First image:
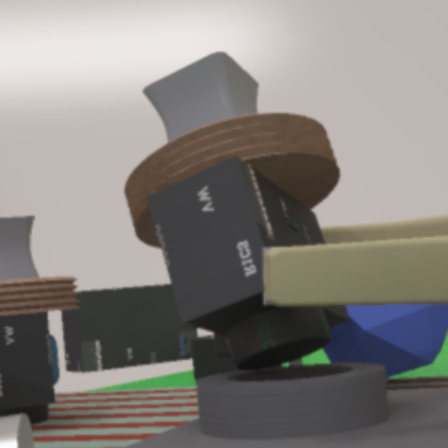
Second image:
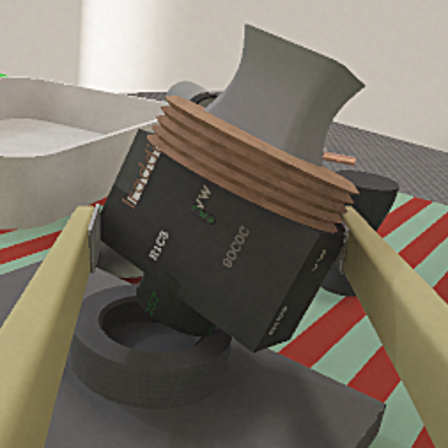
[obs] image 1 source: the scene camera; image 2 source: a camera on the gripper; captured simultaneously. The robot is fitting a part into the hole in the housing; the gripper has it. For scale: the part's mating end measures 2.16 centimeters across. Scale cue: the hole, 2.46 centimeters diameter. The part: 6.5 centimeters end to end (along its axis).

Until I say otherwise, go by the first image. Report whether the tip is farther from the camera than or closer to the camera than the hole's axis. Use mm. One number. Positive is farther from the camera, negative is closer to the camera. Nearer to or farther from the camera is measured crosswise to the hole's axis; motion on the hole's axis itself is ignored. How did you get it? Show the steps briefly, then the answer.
The first image: tip at (283, 354), hole at (289, 373)
The second image: tip at (175, 311), hole at (153, 321)
Let g be the gap along the axis, d the offset away from the first image's camera, and s the offset to the right in the first image
s ≈ -0.9 mm
In the first image it looks 4.1 mm out along the axis: 1.0 g + 0.09 d = 4.1
In the second image it looks 5.0 mm across the axis (right is positive): 0.95 d - 0.31 s = 5.0
Solving: g = 3.7 mm, d = 5.0 mm
=> 5.0
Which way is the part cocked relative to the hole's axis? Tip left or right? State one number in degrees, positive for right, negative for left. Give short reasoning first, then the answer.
Tip at (283, 354)
50 mm back along its center line: (219, 146)
If it were straight, that would be at (264, 118)
The difference has a component of 48.0 px left
At about 4.59 px/mm, that's 48.0 / 4.59 = 10.5 mm
Its rear end leans asin(10.5 / 50) = 12° that way, so its tip points right
=> 12
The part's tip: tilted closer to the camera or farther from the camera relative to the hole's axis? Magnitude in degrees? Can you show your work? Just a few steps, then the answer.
If it were straight, the part would be seen about 86° from end-on
It's seen about 102° from end-on
Its rear end leans 102 - 86 = 16° farther from the camera, so its tip points closer to the camera
=> 16 deg closer
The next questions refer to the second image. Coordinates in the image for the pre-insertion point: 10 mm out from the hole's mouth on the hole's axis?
(157, 285)
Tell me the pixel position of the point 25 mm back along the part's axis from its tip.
(221, 220)
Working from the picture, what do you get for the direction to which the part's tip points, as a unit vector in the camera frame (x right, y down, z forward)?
[-0.43, 0.87, 0.24]
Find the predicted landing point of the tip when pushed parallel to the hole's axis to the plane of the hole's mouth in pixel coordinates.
(173, 325)
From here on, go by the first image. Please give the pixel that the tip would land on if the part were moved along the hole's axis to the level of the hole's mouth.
(285, 371)
